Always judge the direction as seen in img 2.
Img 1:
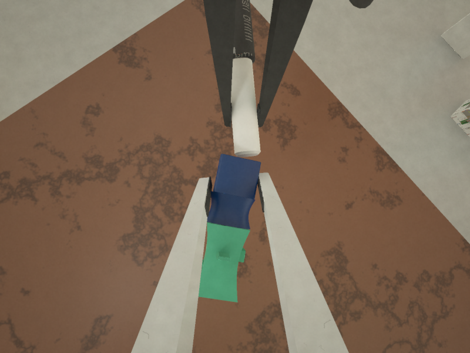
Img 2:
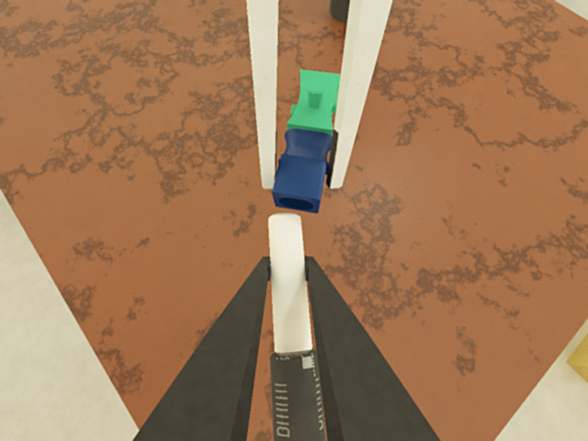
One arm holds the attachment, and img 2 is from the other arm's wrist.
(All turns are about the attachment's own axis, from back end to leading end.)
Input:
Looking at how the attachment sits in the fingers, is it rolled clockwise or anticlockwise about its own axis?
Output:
Anticlockwise
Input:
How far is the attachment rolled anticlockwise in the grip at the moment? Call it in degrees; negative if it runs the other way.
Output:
9
